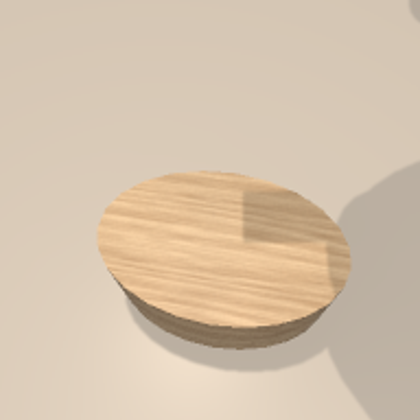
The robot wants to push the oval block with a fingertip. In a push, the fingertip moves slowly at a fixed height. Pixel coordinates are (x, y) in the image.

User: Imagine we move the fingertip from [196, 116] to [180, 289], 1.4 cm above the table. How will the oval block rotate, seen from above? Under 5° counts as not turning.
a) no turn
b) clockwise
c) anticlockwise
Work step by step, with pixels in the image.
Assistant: In the image, it goes mostly down.
The center of mass is at [223, 269]. Projected to the push's height, it's at [223, 275].
The push's line passes left of the center of mass.
Pushing down, left of the center of mass, turns it counterclockwise.
Answer: c
